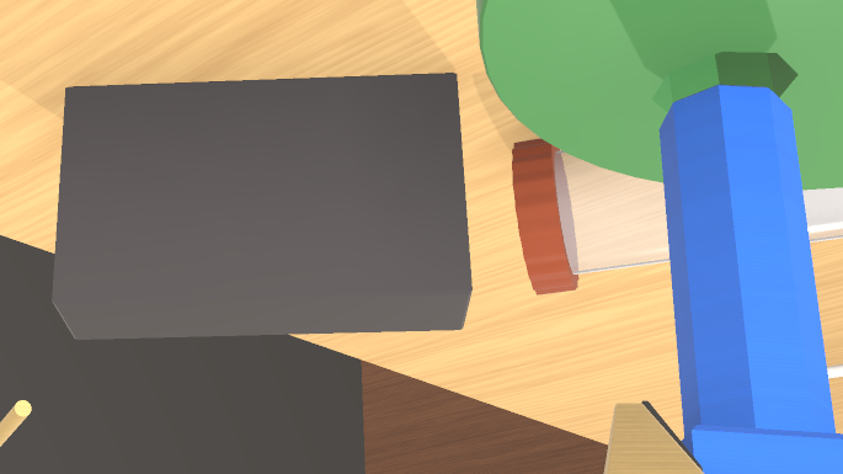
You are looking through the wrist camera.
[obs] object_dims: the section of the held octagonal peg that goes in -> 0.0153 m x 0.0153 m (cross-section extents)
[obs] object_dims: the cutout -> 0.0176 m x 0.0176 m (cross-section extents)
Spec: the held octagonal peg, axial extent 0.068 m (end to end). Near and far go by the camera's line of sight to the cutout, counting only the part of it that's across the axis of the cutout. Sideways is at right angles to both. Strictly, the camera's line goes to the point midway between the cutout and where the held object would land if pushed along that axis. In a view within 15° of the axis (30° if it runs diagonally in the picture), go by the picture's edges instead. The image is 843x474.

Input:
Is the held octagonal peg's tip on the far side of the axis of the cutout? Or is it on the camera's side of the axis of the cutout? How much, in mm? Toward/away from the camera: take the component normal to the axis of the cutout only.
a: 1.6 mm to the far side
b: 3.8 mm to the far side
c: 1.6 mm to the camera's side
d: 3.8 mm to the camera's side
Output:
d

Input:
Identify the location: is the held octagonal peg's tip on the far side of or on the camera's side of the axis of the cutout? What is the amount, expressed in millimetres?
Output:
Camera's side, 3.8 mm
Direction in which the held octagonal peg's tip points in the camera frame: [0.07, -0.90, 0.44]
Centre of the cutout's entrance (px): (723, 87)

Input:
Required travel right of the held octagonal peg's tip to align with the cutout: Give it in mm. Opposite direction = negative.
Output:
0.6

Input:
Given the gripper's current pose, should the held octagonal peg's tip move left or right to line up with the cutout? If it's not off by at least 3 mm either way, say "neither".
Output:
neither
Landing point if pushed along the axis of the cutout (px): (716, 74)
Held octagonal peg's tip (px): (723, 116)
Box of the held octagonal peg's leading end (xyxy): [665, 84, 783, 146]
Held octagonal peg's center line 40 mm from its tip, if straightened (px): (771, 409)

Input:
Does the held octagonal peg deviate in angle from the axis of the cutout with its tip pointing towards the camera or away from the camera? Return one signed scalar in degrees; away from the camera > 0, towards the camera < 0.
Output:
5

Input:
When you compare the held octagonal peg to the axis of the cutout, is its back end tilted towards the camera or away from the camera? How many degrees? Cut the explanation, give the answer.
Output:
Towards, 5°
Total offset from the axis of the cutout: 3.8 mm
